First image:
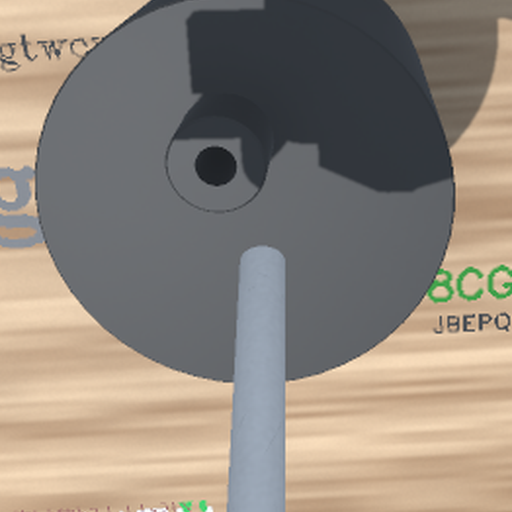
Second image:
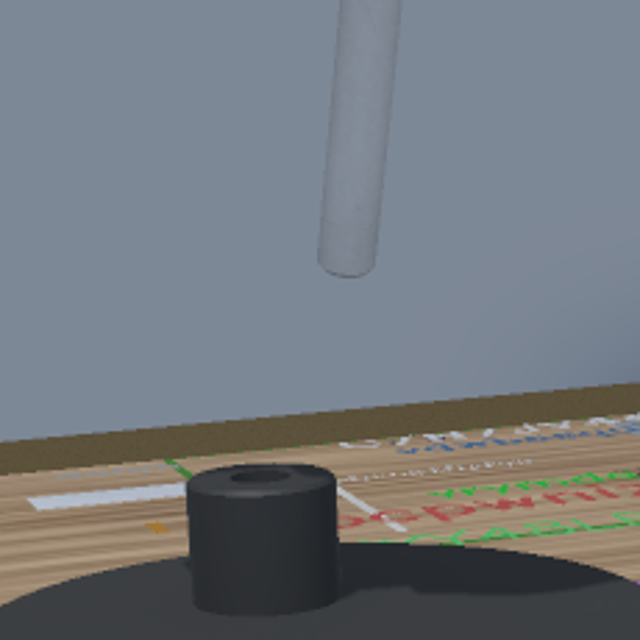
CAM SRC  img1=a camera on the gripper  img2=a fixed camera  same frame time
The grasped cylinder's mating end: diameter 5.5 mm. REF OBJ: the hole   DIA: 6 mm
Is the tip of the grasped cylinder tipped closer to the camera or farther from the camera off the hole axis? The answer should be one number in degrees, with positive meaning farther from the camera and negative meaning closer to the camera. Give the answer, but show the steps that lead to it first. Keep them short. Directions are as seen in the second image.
If it were straight, the grasped cylinder would be seen about 83° from end-on
It's seen about 65° from end-on
Its back end leans 83 - 65 = 18° closer to the camera, so its tip points farther from the camera
So: 18
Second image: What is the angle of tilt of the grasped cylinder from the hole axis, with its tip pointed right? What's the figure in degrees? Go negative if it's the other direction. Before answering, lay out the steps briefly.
Tip at [345, 268]
20 mm back along its center line: [365, 62]
If it were straight, that would be at [335, 46]
The difference has a component of 27.2 px right
At about 11.12 px/mm, that's 27.2 / 11.12 = 2.4 mm
Its back end leans asin(2.4 / 20) = 7° that way, so its tip points left
So: -7
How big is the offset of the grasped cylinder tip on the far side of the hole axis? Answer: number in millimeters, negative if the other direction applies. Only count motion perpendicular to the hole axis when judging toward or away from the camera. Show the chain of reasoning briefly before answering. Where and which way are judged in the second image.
The second image: tip at [345, 268], hole at [260, 476]
The first image: tip at [262, 258], hole at [215, 166]
Let g be the gap along the axis, d the offset away from the second image's camera, and s the offset to the right in the second image
s ≈ 9.1 mm
In the second image it looks 18.9 mm out along the axis: 0.98 g + 0.2 d = 18.9
In the first image it looks 8.3 mm out along the axis: 0.37 g - 0.91 d - 0.19 s = 8.3
Solving: g = 19.9 mm, d = -2.9 mm
So: -2.9
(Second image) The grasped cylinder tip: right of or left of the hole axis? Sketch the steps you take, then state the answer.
Tip at [345, 268], hole at [260, 476]
Gap along the axis ≈ 19.9 mm
Pushed straight in, it lands at [355, 478]
Its miss has a component of 94.5 px right
Scale that way ≈ 10.44 px/mm
Offset = 94.5 / 10.44 = 9.1 mm
So: Right
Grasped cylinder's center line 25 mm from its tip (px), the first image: [258, 438]
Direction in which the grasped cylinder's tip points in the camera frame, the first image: [-0.05, -0.64, 0.77]
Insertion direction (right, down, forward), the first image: [0.01, -0.34, 0.94]
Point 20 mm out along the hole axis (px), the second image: [248, 267]
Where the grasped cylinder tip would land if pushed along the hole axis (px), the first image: [275, 197]
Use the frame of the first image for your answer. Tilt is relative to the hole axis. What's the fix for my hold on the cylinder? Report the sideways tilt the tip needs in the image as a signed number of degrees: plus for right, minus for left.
9°
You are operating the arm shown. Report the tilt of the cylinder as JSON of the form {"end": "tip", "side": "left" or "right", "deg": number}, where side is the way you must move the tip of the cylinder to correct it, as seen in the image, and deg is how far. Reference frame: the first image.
{"end": "tip", "side": "right", "deg": 9}
